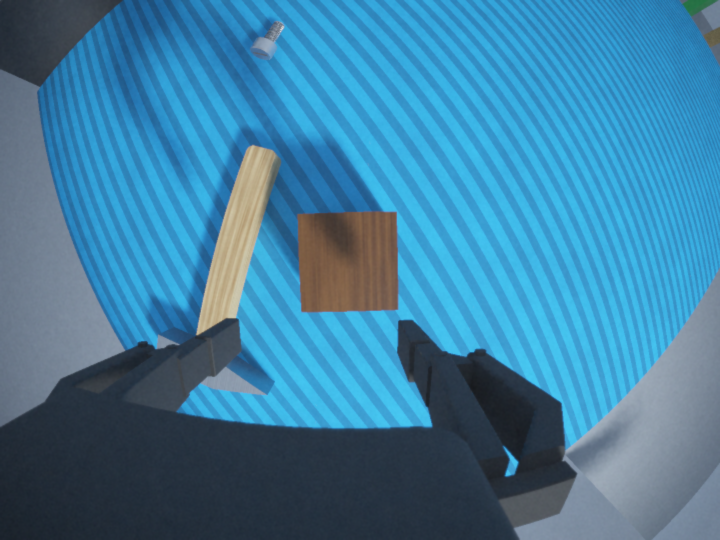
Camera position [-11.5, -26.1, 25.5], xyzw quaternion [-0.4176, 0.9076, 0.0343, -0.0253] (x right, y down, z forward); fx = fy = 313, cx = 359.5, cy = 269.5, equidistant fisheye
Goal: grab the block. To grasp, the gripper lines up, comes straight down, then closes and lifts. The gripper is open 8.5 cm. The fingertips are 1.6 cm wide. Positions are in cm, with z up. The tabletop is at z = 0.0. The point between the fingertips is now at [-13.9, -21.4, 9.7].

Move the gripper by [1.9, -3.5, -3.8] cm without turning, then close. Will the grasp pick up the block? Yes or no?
No
